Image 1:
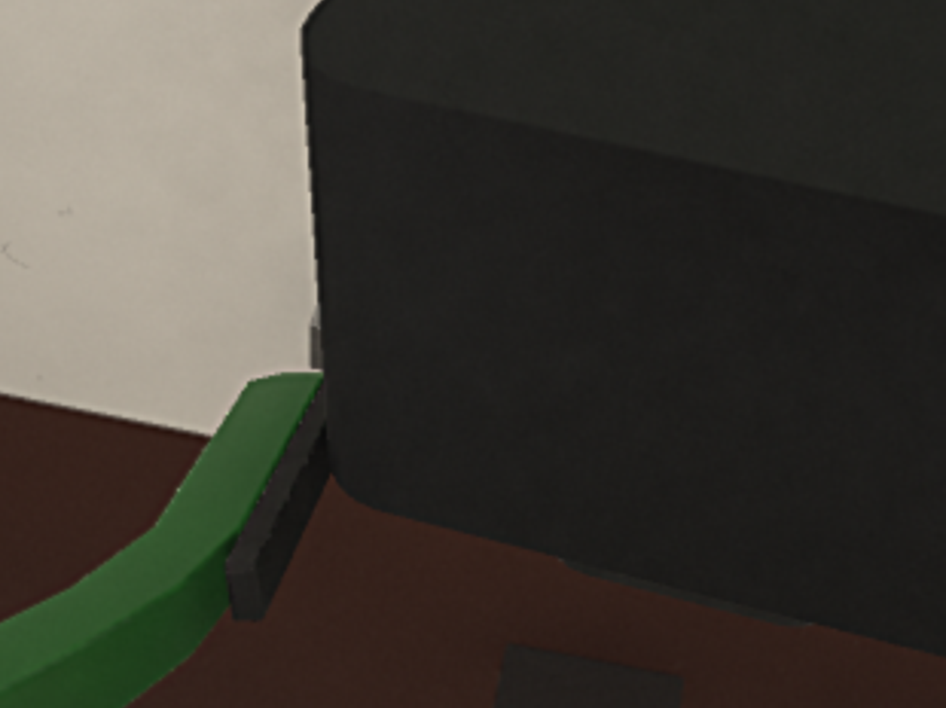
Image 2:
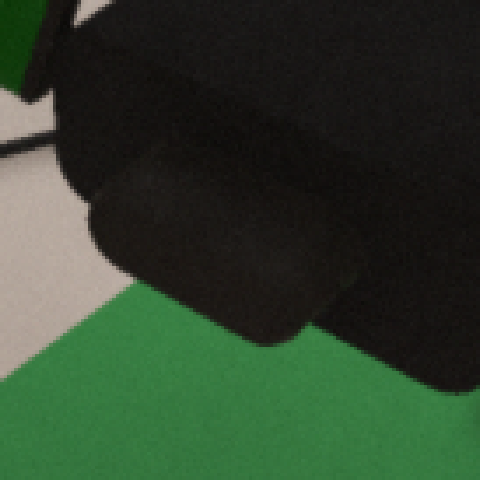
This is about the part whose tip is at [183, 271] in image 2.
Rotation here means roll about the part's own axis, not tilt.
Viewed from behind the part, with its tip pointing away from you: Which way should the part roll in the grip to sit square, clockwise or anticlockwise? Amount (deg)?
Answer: 11° anticlockwise

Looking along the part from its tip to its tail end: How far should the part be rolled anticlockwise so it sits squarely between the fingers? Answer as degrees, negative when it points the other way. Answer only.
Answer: -11
